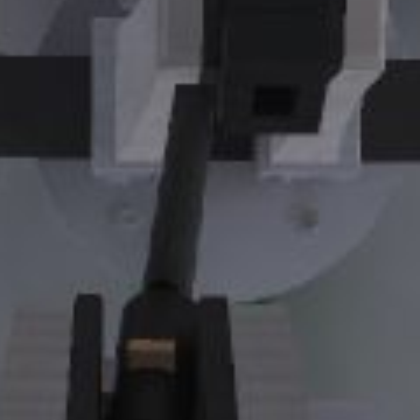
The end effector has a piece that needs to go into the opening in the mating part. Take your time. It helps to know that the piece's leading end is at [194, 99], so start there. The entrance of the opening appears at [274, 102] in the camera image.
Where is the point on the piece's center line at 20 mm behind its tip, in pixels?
[178, 217]

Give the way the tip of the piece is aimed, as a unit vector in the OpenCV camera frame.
[0.11, -0.70, 0.70]

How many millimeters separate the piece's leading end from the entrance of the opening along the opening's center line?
0.7 mm

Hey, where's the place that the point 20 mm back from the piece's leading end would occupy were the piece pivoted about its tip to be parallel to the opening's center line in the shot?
[196, 256]

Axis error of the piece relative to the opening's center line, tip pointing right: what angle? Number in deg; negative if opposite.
4

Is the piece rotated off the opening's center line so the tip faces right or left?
right

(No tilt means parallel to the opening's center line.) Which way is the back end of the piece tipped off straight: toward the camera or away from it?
The back end is tipped toward the camera.

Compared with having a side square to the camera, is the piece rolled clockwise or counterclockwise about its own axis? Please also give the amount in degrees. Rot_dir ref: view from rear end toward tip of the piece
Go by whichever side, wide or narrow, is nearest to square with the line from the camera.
Unclear from this view: somewhere between 0° and 32° counterclockwise. A closer look or another angle would help.

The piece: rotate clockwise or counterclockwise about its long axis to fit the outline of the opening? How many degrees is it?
Can't tell exactly from this view: somewhere between 16° clockwise and 16° counterclockwise. A closer look or another angle would help.

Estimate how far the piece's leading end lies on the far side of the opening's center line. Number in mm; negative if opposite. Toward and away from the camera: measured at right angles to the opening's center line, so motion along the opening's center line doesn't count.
-1.8

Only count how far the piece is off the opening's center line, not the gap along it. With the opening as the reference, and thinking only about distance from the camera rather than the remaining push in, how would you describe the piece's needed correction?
Further from the camera
